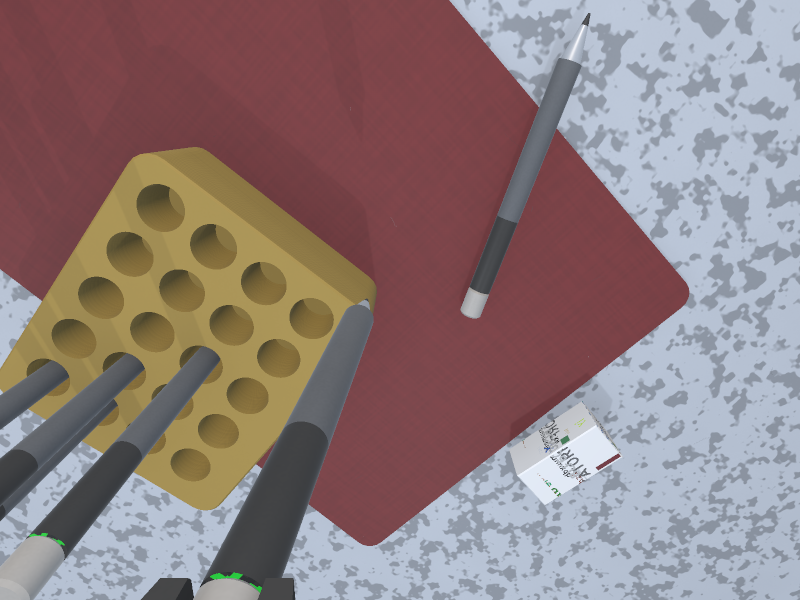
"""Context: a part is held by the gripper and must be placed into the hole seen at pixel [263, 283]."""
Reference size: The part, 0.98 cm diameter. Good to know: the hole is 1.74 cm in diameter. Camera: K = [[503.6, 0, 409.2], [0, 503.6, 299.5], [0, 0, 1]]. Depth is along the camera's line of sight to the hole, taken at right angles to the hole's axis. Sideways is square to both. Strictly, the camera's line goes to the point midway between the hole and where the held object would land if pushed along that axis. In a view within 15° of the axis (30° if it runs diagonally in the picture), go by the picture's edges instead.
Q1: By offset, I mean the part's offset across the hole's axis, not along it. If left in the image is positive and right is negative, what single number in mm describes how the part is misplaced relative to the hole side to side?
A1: -35.4 mm
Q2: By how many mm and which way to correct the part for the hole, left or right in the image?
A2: 35.4 mm left
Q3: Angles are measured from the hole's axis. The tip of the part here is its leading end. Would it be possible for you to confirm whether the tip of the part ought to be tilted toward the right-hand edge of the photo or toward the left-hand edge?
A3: It ought to be tilted toward the left-hand edge.
